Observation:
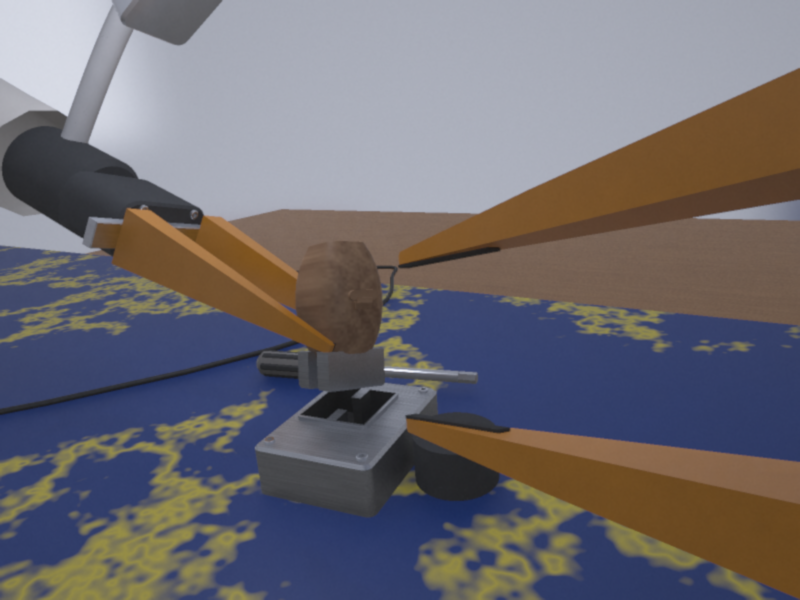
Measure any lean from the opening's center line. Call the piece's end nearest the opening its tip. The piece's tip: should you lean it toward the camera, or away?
away
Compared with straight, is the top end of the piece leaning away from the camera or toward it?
Away
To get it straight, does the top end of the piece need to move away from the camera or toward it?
Toward
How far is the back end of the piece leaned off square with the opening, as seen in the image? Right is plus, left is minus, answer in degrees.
4°
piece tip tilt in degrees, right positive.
-4
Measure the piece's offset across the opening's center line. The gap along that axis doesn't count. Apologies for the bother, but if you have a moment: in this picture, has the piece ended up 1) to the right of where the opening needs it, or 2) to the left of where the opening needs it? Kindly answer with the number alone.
2
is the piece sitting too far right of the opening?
no
